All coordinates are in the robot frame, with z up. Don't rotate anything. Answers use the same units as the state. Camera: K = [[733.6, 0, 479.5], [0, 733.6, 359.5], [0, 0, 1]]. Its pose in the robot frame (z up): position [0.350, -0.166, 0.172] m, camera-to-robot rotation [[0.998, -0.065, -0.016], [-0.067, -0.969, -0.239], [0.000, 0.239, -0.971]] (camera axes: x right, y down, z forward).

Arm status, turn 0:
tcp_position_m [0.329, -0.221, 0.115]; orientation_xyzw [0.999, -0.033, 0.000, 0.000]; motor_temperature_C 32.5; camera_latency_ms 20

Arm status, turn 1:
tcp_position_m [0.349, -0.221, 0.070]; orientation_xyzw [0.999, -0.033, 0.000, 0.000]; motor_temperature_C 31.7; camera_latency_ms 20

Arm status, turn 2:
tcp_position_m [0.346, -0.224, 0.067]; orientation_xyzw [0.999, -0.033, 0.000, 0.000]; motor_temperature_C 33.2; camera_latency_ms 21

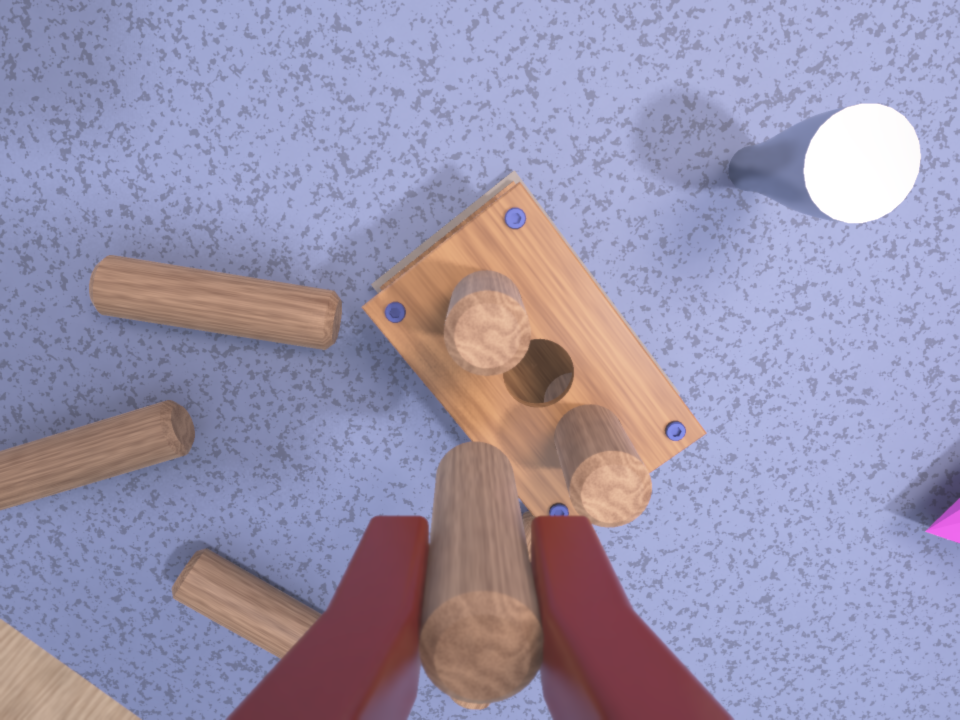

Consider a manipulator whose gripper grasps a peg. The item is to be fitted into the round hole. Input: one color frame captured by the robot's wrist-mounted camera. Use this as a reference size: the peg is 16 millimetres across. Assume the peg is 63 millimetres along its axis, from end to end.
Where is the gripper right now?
[0.346, -0.224, 0.067]

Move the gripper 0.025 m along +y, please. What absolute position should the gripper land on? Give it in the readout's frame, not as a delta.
[0.346, -0.199, 0.067]
